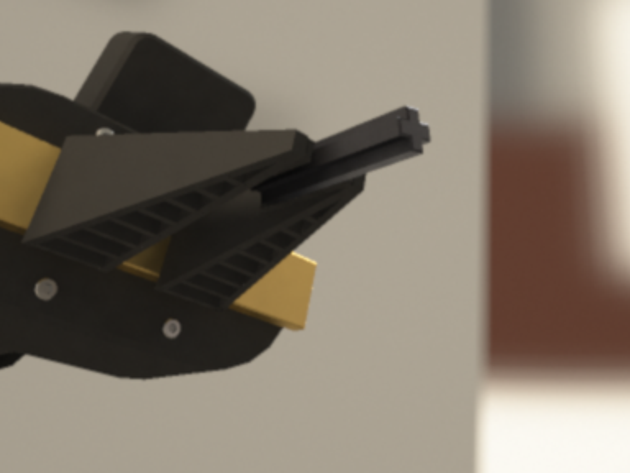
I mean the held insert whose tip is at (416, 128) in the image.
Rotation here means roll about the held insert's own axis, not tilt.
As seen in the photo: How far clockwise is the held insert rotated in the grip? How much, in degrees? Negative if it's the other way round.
-19
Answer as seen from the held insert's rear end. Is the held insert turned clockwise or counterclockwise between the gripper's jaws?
Clockwise
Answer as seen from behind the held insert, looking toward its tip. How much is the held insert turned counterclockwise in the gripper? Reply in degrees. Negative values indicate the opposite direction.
-19
